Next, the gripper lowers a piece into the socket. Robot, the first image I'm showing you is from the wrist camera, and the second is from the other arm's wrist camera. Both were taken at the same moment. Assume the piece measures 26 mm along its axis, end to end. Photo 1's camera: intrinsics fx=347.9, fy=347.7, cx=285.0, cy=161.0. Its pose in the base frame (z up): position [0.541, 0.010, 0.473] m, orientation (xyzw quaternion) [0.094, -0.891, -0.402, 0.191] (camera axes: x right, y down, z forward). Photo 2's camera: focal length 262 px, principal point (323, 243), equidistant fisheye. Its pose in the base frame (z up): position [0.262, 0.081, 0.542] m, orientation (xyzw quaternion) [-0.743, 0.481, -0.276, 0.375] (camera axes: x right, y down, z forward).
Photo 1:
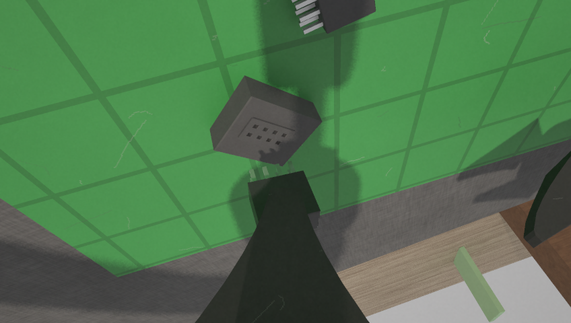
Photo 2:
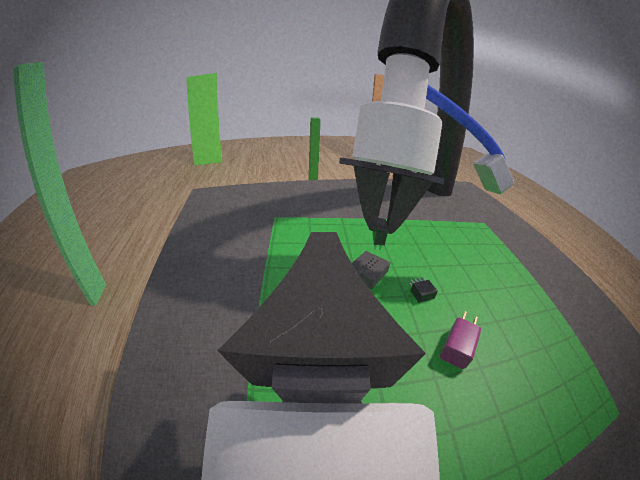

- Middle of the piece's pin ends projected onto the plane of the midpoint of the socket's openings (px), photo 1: (259, 133)
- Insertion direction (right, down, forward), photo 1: [-0.27, -0.75, 0.60]

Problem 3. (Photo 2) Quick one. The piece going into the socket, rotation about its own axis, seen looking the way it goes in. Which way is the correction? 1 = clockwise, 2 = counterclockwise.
1

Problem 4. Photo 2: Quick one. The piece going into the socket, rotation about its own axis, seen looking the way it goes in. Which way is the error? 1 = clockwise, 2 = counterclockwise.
2
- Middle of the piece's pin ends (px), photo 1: (270, 170)

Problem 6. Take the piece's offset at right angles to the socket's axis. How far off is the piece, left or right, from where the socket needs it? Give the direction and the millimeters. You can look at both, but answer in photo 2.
1.7 mm right

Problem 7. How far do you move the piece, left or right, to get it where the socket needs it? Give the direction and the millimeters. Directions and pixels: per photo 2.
1.7 mm left
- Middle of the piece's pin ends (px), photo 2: (376, 245)
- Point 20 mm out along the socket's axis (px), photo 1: (278, 170)
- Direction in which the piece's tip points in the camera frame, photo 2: [-0.08, 0.81, 0.58]

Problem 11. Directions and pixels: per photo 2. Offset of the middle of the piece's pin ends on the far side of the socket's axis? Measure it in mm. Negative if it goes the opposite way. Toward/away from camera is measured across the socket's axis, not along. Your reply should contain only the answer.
4.0

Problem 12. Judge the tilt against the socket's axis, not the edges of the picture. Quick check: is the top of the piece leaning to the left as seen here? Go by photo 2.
No.

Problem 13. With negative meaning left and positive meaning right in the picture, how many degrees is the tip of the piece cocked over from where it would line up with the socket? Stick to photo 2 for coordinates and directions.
-2.0°
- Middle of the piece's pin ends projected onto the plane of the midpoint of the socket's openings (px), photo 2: (373, 260)
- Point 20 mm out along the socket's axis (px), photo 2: (374, 247)
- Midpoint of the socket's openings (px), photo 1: (267, 135)

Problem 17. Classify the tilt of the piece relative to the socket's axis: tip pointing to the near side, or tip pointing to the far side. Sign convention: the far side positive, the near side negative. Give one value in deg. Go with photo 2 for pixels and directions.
0.8
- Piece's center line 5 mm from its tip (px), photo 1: (274, 180)
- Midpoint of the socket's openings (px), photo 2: (371, 262)
